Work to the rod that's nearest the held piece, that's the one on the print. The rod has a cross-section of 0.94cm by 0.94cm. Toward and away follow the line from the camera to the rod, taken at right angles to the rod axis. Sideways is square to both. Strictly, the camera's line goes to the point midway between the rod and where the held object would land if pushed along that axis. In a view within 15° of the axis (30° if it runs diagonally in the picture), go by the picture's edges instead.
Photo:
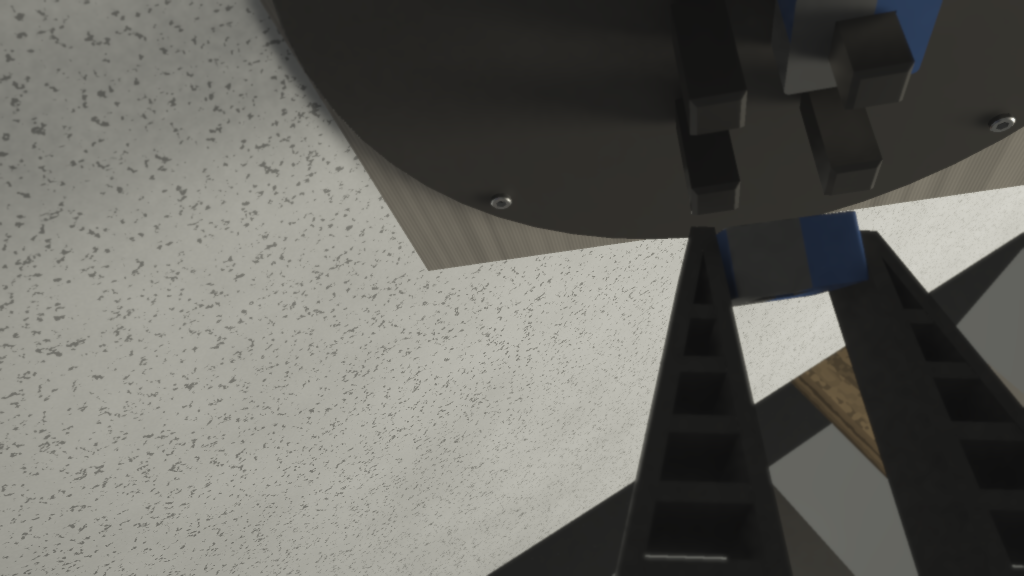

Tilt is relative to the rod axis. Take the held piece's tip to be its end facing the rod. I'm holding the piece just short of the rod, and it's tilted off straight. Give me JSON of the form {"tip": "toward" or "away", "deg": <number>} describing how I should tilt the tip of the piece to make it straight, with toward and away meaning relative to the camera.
{"tip": "away", "deg": 22.0}
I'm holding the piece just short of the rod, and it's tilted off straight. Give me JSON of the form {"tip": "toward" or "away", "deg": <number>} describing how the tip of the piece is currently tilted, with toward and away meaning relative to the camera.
{"tip": "toward", "deg": 22.0}
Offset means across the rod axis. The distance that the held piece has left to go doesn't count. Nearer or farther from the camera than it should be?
nearer
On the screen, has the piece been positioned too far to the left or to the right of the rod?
It has been positioned too far to the right.
